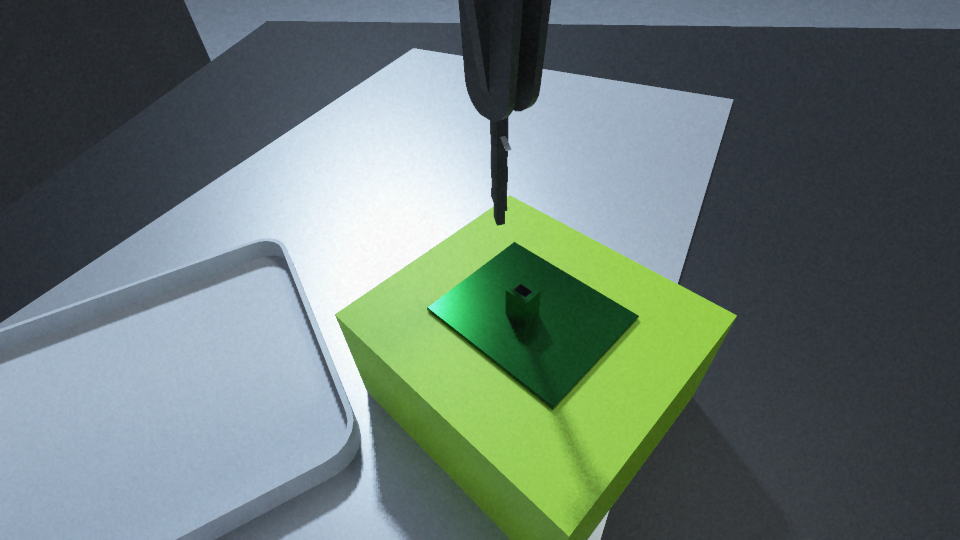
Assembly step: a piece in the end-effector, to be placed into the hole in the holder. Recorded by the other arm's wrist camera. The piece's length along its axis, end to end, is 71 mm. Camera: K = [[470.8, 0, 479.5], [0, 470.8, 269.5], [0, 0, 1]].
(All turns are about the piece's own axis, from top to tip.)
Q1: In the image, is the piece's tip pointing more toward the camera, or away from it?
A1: away
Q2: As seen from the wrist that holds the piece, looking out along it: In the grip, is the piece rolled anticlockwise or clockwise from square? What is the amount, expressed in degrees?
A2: 25° clockwise
